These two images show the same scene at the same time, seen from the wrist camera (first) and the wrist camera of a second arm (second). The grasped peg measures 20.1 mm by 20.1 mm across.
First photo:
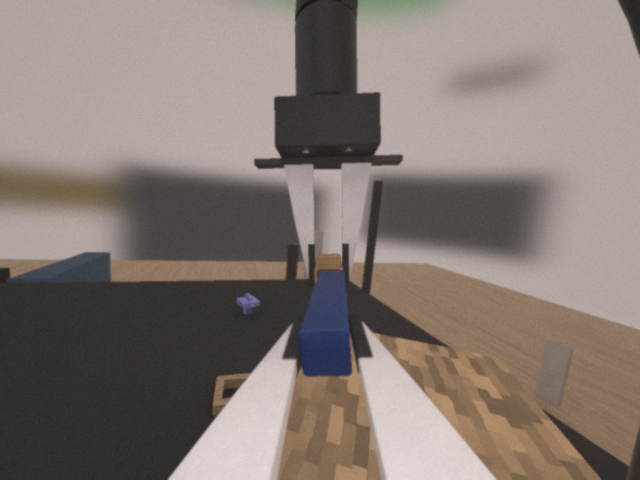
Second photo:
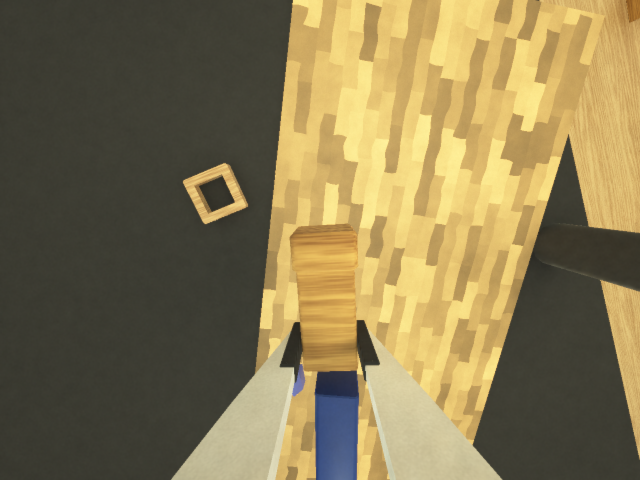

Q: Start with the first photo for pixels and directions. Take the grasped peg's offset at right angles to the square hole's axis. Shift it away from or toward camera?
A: Away
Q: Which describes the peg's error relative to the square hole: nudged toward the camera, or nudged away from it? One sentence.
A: It's nudged toward the camera.
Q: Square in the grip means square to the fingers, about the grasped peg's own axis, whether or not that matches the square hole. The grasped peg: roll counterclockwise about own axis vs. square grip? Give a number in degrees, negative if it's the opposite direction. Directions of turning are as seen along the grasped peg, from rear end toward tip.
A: 2
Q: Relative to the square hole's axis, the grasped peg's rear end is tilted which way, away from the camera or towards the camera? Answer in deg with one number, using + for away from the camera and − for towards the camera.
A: 0
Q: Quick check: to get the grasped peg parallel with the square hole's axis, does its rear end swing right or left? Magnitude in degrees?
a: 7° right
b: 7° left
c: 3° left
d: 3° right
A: d
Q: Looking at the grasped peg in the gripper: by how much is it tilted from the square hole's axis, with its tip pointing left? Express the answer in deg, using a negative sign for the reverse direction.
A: -3
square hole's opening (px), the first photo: (328, 281)
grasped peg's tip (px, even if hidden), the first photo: (332, 282)
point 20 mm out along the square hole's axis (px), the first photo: (329, 288)
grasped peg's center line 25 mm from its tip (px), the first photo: (331, 292)
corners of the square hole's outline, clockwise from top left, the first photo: (316, 269), (341, 269), (341, 292), (316, 293)
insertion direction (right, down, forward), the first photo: [0.05, -0.11, 0.99]
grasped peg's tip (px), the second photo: (336, 380)
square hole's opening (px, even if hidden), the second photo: (330, 354)
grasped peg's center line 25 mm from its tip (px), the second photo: (336, 423)
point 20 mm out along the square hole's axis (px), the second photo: (332, 390)
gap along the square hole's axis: 12.5 mm
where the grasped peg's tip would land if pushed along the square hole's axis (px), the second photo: (335, 357)
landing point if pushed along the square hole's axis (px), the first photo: (332, 278)
